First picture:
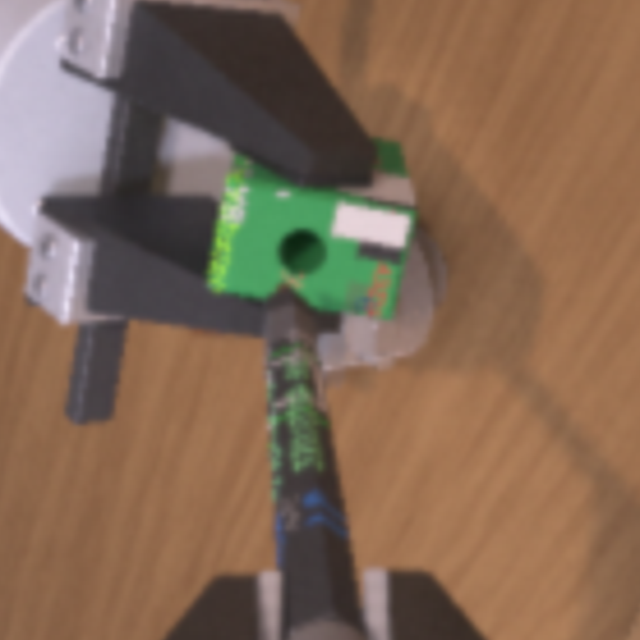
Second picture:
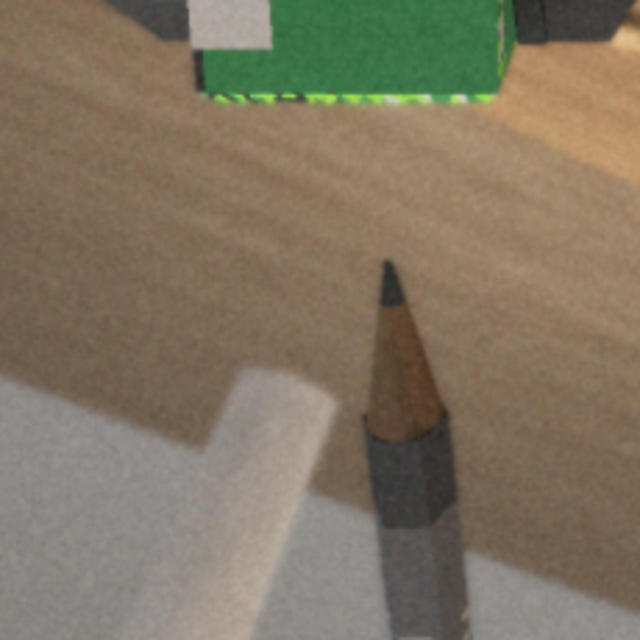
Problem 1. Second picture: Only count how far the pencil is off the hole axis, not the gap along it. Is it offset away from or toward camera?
Toward
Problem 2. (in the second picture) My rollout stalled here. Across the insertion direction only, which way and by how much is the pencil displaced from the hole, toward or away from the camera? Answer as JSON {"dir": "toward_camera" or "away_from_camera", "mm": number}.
{"dir": "toward_camera", "mm": 3}
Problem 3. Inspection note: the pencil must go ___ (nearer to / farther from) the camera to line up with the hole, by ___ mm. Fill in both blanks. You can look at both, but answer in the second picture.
Farther from, 3 mm
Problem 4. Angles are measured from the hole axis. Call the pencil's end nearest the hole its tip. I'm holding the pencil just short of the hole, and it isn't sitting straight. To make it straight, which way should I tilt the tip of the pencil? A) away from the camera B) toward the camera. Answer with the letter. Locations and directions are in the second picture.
A
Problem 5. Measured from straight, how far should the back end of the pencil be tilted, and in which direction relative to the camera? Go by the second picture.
2.0°, toward the camera
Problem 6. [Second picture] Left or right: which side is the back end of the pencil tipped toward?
Right
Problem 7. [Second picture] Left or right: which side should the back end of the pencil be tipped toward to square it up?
Left
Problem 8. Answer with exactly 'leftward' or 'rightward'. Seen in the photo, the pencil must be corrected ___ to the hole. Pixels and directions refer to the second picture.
rightward
